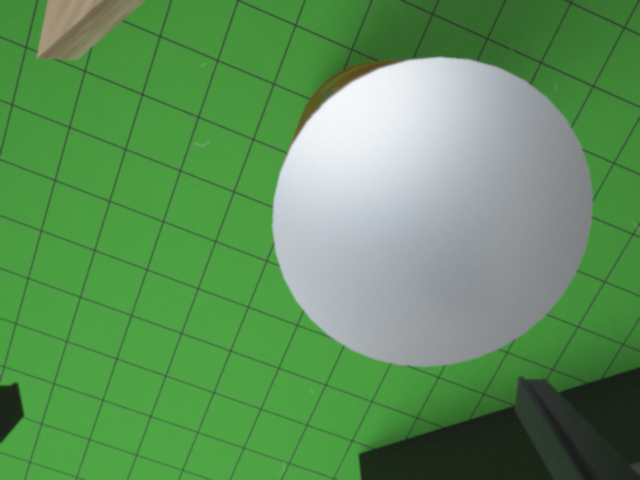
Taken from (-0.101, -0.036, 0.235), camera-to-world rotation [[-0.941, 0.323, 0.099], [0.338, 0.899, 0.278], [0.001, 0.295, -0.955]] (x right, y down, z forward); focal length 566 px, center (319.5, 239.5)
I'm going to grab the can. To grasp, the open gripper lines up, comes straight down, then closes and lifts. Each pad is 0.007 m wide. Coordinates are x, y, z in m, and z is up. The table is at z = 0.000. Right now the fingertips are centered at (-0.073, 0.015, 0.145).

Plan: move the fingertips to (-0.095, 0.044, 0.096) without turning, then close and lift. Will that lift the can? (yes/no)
no
